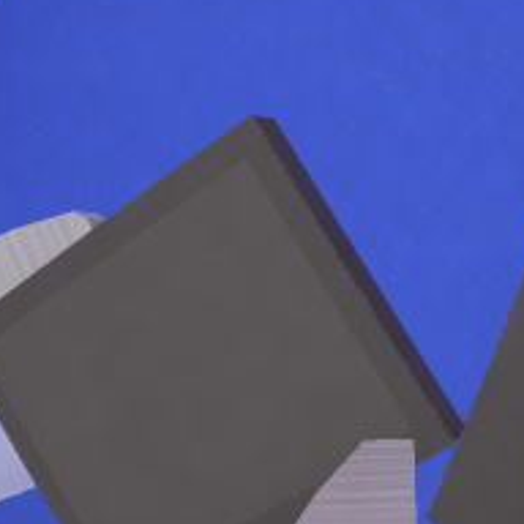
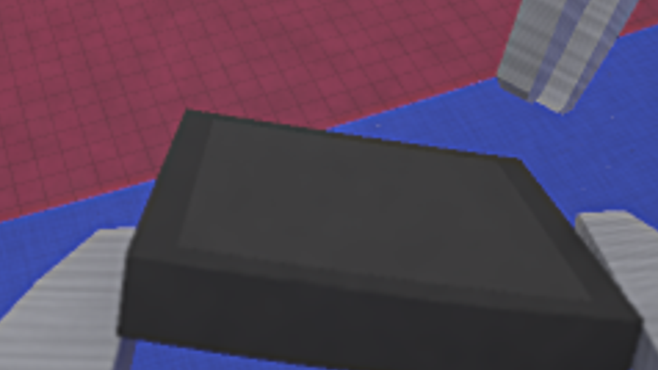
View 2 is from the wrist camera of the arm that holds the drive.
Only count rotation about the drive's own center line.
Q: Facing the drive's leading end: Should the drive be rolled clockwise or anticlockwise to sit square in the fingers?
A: Clockwise
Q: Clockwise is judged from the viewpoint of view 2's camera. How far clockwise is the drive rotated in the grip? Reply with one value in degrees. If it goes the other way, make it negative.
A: 10.6
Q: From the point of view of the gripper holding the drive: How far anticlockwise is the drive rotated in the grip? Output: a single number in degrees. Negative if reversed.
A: -10.6
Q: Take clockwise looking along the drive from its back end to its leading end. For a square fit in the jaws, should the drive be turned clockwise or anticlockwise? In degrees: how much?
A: 10.6° anticlockwise
